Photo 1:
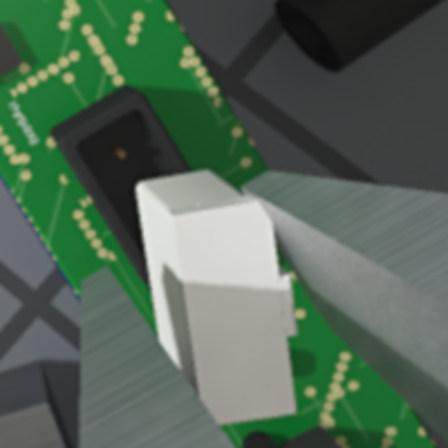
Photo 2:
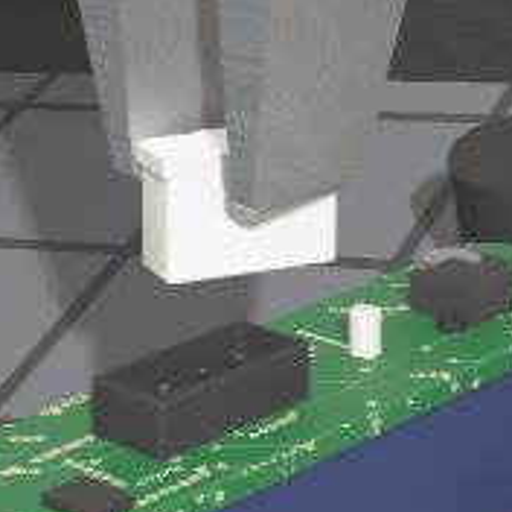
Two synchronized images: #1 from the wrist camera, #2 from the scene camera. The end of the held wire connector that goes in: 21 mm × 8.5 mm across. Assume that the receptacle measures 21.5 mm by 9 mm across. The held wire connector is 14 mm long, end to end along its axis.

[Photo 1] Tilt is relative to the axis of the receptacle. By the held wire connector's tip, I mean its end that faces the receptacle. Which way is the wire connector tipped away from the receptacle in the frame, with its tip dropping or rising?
rising

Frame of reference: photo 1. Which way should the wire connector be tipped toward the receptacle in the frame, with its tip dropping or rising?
dropping

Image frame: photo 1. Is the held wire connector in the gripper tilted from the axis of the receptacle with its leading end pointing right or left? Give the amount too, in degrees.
1° left

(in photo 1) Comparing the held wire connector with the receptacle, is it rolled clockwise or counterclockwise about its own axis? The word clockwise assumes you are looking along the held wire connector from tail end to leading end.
Clockwise

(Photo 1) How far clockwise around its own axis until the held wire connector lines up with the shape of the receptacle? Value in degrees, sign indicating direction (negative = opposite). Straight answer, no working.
-21

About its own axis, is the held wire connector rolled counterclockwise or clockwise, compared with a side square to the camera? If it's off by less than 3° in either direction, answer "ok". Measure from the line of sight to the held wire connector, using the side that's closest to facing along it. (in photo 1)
Clockwise

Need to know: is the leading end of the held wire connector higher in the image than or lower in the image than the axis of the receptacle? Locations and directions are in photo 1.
Lower

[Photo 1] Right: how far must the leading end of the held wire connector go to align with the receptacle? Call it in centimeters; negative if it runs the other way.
-0.13

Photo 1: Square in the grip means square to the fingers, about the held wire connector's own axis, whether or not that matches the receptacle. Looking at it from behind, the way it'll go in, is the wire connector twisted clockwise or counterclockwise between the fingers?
clockwise

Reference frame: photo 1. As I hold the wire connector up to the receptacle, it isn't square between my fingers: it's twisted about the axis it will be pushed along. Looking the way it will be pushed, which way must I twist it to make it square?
Counterclockwise
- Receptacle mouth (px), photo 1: (150, 197)
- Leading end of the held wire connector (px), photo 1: (186, 263)
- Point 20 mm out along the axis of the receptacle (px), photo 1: (206, 249)
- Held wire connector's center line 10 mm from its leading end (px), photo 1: (219, 298)
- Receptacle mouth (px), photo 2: (202, 358)
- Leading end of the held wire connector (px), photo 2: (239, 262)
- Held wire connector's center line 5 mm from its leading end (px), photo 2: (239, 220)
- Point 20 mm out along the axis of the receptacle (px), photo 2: (199, 190)
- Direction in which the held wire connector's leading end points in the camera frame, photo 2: [-0.02, 0.98, 0.18]
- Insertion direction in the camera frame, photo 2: [0.00, 0.98, 0.20]
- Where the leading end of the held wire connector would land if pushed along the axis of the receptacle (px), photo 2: (240, 350)
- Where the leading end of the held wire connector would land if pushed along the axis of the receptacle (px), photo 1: (158, 235)
